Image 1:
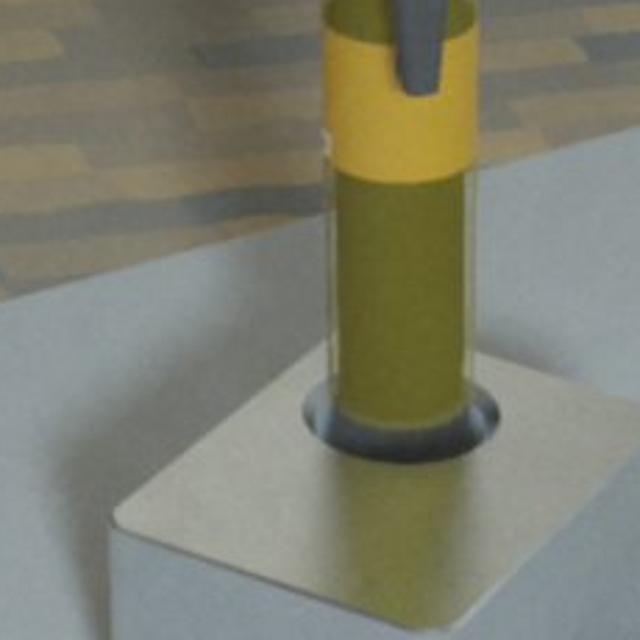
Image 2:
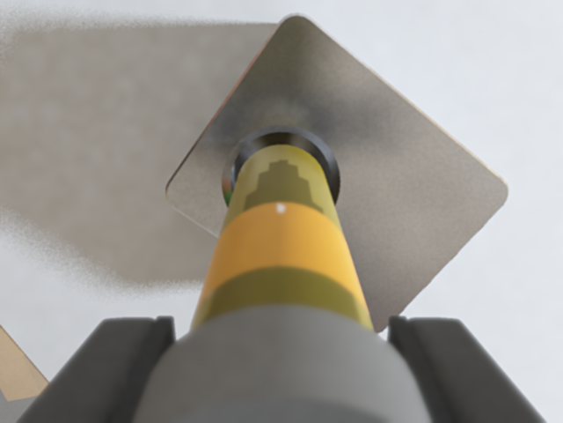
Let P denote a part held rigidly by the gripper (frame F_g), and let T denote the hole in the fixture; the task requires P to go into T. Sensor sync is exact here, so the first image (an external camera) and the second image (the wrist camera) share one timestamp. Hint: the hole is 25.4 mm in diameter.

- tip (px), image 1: (401, 399)
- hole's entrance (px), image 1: (401, 412)
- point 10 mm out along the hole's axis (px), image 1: (403, 353)
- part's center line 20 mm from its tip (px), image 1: (400, 277)
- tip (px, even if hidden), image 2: (281, 187)
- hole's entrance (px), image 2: (281, 184)
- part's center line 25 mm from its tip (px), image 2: (281, 228)
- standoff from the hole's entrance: 2.3 mm
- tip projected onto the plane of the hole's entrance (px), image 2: (281, 185)
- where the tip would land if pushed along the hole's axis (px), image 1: (400, 412)
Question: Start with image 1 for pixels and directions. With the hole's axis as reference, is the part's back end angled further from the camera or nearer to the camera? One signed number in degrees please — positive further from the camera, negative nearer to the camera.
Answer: 1
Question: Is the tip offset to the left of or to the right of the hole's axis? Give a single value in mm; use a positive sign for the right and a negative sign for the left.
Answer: -0.1
